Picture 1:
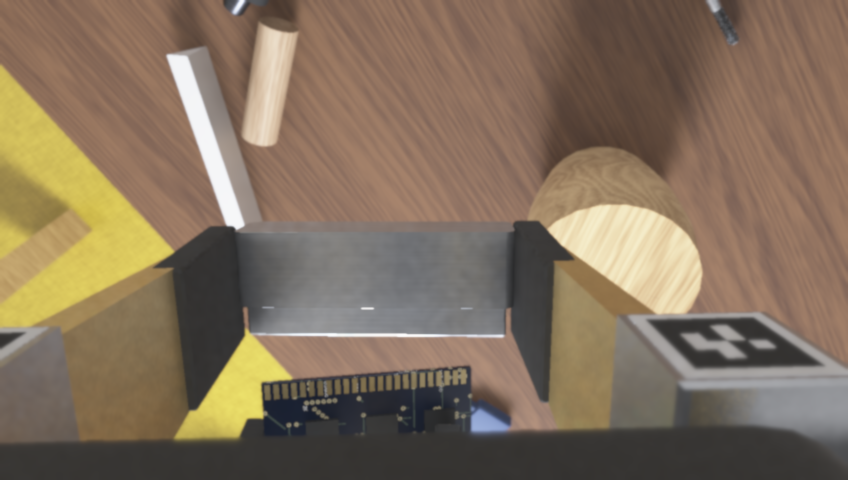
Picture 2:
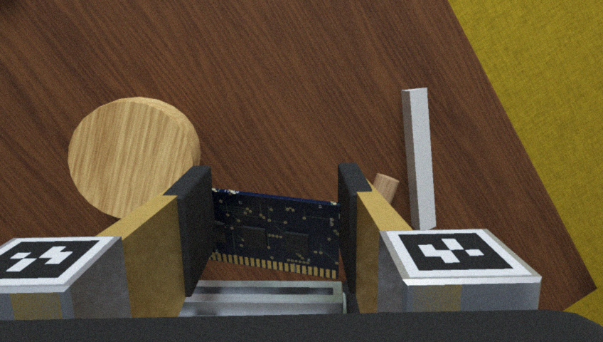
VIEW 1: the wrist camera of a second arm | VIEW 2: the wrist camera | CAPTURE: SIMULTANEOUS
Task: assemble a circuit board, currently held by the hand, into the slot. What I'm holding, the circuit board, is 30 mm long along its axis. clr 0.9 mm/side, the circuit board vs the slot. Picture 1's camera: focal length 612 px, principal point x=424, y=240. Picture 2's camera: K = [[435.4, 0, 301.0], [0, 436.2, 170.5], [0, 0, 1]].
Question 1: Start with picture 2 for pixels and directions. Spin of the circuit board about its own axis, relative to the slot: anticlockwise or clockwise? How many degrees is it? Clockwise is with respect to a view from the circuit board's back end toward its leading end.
Clockwise, 12°
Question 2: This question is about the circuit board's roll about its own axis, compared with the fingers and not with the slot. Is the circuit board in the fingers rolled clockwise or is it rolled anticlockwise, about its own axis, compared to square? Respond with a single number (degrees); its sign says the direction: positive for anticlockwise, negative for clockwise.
-14
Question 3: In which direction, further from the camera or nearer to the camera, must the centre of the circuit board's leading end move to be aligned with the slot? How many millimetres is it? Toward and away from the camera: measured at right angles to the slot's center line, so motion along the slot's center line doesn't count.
Further, 0.4 mm
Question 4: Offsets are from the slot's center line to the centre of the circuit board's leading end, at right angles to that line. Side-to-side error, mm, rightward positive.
2.6 mm
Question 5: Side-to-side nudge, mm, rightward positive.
-2.6 mm
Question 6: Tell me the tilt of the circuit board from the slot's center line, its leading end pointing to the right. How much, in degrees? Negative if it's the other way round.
0
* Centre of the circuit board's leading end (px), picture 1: x=368, y=374
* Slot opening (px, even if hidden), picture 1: x=378, y=328
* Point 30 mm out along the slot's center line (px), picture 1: x=381, y=446
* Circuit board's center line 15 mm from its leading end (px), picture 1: x=370, y=432
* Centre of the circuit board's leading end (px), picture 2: x=266, y=267
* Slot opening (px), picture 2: x=261, y=290
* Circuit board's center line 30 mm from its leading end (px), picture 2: x=260, y=195
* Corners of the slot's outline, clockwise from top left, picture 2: x=190, y=286, x=332, y=287, x=333, y=294, x=188, y=293
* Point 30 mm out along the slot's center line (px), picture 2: x=255, y=224
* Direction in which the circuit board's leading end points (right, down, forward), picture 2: [0.02, 0.85, 0.53]
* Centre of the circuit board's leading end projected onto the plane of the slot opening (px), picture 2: x=268, y=290
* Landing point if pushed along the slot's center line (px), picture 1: x=367, y=328
